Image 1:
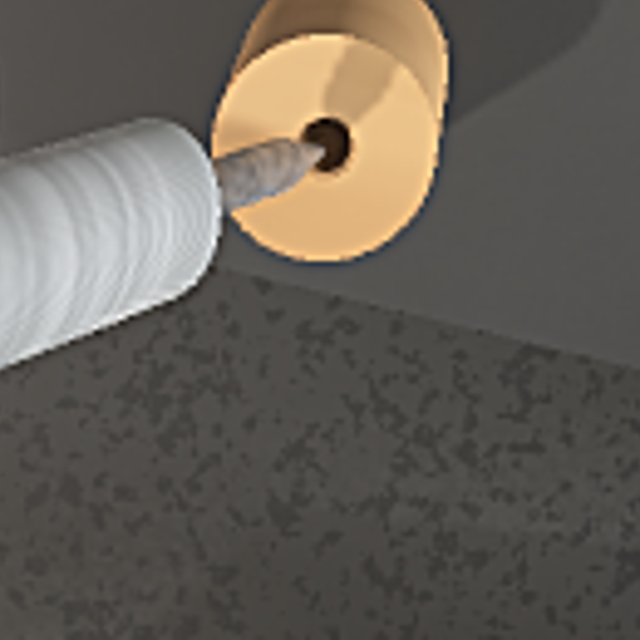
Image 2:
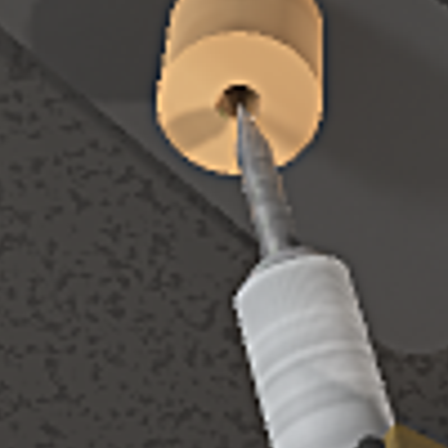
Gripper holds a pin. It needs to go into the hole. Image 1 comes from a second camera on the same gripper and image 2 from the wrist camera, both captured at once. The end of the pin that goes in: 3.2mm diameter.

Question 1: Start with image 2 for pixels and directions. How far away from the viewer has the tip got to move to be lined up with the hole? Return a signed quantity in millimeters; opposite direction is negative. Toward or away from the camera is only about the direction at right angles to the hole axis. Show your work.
Image 2: tip at (240, 106), hole at (239, 104)
Image 1: tip at (322, 150), hole at (324, 147)
Let g be the gap along the axis, d the offset away from image 2's camera, and s the offset to the right in image 2
s ≈ 0.1 mm
In image 2 it looks 0.1 mm out along the axis: 0.55 g + 0.84 d = 0.1
In image 1 it looks 0.2 mm out along the axis: 0.42 g - 0.7 d + 0.58 s = 0.2
Solving: g = 0.3 mm, d = 0.0 mm
Answer: 0.0
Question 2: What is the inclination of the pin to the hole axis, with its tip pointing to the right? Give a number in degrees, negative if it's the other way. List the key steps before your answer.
Tip at (240, 106)
30 mm back along its center line: (332, 432)
If it were straight, that would be at (218, 335)
The difference has a component of 125.9 px to the right
At about 13.24 px/mm, that's 125.9 / 13.24 = 9.5 mm
Its back end leans asin(9.5 / 30) = 18° that way, so its tip points to the left
Answer: -18
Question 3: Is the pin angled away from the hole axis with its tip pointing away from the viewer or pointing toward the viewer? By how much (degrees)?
Toward, 24 degrees
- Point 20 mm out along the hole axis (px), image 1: (281, 312)
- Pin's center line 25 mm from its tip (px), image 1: (67, 238)
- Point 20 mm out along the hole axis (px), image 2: (225, 247)
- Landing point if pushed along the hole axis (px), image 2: (240, 104)
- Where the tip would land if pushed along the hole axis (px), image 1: (323, 148)
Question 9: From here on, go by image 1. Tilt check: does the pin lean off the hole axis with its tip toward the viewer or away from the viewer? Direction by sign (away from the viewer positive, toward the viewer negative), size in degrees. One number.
6
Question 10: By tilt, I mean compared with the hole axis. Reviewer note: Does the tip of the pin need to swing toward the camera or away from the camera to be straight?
The tip needs to swing 6° toward the camera.
